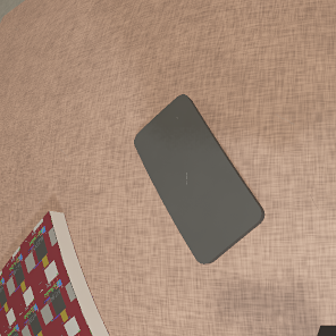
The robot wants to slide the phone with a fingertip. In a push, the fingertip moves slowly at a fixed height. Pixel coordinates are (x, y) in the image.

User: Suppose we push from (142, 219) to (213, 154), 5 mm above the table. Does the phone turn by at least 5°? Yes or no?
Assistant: No
